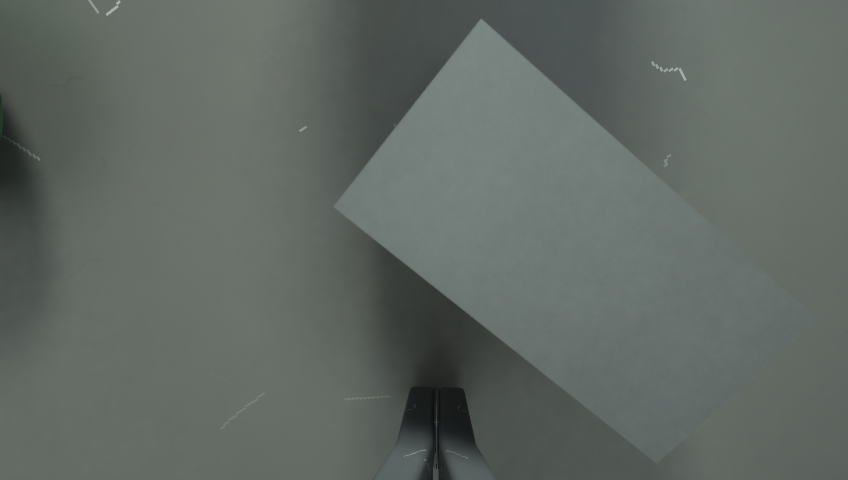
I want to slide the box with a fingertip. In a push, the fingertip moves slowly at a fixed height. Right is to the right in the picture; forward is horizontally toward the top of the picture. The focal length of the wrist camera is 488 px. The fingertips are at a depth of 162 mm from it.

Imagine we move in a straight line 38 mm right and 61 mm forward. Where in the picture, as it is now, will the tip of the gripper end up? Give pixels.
[565, 229]

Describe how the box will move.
It slides, and turns counterclockwise by about 40° (seen from above).

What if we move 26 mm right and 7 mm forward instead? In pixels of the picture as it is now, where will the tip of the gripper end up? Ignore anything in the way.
[516, 389]

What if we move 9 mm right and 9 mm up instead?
[464, 425]

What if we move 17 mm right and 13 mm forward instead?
[489, 373]

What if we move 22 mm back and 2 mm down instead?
[436, 462]
